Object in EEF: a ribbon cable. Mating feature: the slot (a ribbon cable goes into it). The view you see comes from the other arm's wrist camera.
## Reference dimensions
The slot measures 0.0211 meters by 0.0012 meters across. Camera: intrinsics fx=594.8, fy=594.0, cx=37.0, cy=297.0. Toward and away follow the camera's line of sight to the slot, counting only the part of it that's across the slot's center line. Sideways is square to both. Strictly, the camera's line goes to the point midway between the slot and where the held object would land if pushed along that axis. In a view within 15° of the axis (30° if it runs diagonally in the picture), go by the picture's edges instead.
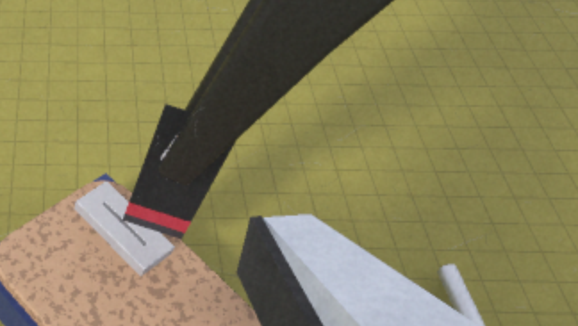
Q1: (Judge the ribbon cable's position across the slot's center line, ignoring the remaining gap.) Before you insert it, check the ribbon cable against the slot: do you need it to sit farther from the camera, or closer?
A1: Farther
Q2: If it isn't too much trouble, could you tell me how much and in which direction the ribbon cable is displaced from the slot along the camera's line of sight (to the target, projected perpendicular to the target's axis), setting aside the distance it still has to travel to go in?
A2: 2.2 mm toward the camera
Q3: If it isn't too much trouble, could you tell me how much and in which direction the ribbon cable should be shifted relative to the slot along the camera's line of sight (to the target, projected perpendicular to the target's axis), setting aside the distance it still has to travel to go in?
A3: 2.2 mm away from the camera
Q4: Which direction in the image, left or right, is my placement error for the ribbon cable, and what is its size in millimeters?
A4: Right, 9.2 mm
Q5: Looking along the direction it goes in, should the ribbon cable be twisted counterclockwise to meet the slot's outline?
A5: No.
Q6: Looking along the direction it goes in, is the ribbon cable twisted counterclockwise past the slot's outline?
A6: Yes.
